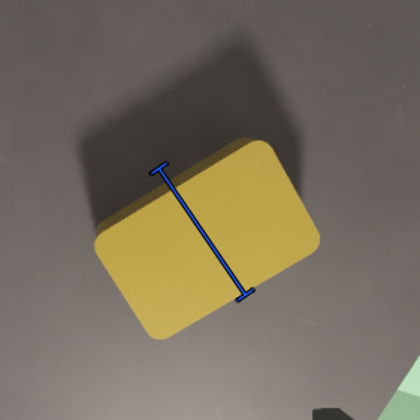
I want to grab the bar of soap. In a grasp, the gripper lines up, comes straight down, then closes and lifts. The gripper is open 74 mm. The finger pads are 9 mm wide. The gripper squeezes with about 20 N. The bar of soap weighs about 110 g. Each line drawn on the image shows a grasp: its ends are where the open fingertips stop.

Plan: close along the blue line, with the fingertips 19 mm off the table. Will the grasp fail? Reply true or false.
false
